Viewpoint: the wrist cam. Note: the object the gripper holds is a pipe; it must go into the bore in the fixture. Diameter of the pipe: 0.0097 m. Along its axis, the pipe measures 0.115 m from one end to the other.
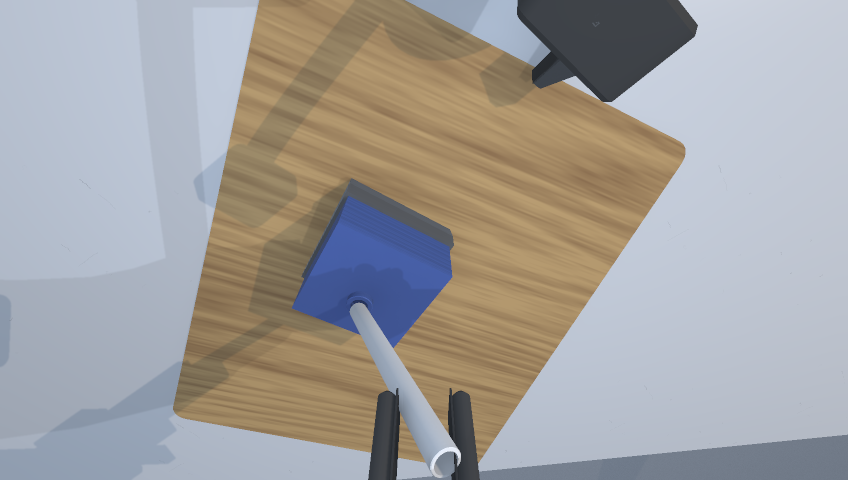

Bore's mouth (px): x=359, y=306
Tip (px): x=358, y=310
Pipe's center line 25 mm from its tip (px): x=368, y=329
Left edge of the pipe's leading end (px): x=349, y=310
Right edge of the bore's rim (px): x=368, y=307
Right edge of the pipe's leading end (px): x=366, y=311
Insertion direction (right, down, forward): [0.00, -0.55, 0.83]
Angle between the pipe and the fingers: 30.1 deg
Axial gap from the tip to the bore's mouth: 4 mm
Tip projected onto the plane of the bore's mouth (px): x=359, y=306
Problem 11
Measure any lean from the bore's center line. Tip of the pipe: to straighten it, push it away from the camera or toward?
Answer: Toward
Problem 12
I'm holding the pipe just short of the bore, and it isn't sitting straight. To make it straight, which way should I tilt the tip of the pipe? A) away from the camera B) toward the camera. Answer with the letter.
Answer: B
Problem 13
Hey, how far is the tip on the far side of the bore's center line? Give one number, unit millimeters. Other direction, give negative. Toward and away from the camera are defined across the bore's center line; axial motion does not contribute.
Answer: 0
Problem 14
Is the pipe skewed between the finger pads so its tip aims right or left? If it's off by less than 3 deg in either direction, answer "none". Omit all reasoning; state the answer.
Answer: Left
